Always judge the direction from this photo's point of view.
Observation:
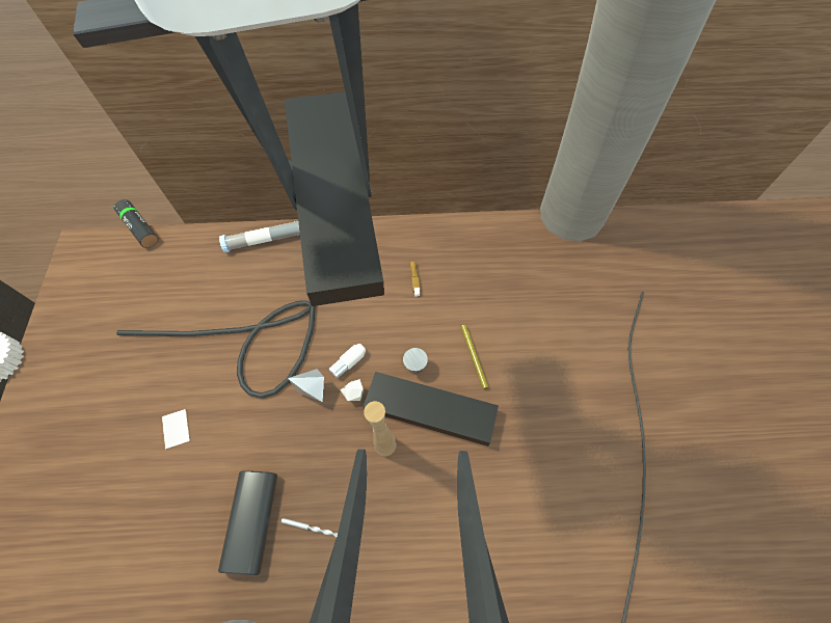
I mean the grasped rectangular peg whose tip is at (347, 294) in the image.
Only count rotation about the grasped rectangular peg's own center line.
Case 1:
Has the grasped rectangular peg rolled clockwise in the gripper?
yes
